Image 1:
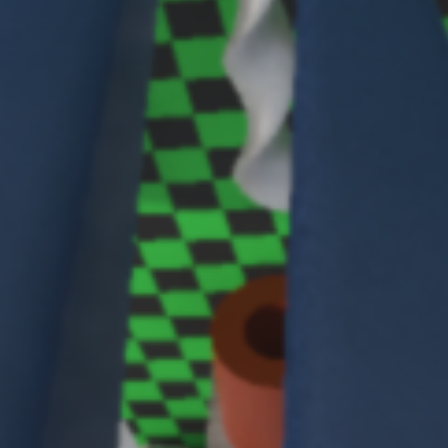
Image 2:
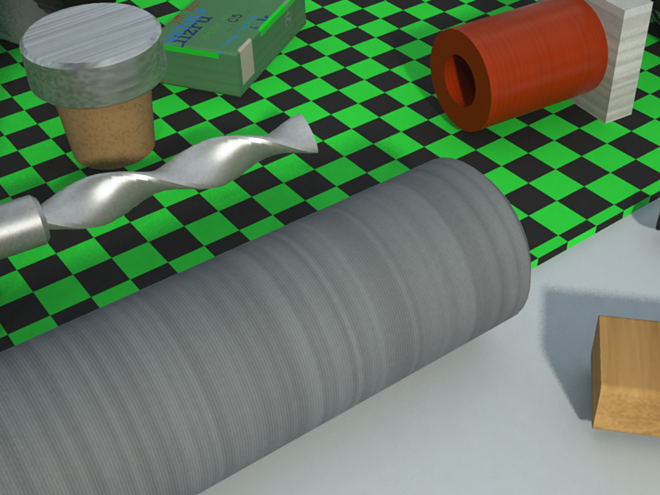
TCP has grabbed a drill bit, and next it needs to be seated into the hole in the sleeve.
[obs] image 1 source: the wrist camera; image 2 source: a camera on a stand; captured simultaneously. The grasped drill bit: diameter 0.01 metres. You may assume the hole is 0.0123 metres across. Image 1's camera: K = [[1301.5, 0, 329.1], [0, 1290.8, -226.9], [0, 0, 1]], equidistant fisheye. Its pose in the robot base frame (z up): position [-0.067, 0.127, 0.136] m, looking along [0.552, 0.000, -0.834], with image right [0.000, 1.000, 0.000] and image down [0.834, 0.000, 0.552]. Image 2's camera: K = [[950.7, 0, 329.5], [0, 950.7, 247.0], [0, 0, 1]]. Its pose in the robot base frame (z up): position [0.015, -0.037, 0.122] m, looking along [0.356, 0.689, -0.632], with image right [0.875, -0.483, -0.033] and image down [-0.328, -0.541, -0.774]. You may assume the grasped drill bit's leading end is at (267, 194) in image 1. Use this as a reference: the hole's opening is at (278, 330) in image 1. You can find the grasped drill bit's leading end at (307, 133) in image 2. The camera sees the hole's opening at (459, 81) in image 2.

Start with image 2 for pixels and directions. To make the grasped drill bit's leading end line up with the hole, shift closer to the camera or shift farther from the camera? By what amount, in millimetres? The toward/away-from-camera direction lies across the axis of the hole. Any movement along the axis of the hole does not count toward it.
0.2 mm farther
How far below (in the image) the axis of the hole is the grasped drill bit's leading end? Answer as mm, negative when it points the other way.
+0.7
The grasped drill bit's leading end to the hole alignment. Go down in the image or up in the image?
up
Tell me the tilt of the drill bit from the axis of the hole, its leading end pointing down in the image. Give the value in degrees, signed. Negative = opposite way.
0
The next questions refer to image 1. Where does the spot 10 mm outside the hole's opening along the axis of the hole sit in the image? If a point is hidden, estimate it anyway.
(277, 300)
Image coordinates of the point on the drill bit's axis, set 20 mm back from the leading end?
(262, 108)
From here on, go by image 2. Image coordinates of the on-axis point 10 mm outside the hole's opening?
(422, 93)
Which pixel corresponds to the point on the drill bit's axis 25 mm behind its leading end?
(199, 167)
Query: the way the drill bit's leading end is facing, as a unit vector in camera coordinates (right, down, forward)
[0.87, -0.33, 0.36]
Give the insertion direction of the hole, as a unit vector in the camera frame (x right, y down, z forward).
[0.88, -0.33, 0.36]
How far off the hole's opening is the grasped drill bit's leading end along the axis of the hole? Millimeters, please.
39.2 mm
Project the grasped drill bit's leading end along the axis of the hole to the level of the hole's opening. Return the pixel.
(460, 83)
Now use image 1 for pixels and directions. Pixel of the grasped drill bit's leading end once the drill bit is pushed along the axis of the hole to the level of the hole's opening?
(275, 328)
